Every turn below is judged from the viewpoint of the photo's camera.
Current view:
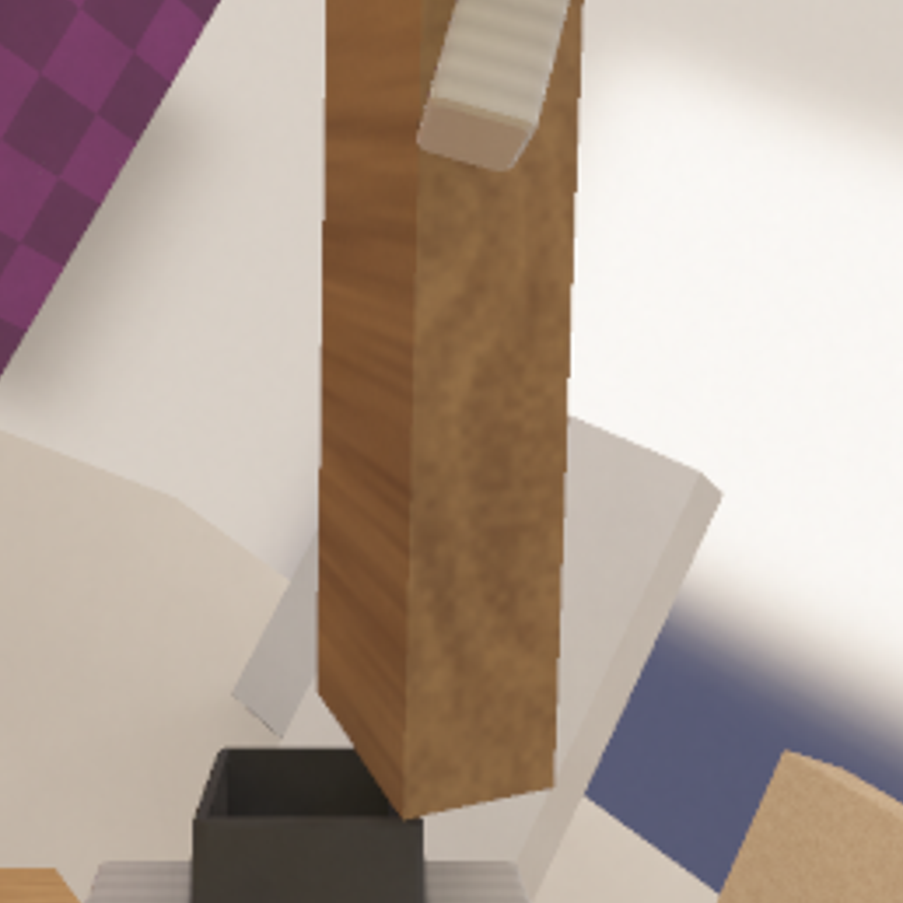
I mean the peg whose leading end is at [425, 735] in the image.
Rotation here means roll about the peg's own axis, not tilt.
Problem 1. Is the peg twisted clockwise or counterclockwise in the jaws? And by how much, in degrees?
Counterclockwise, 19°
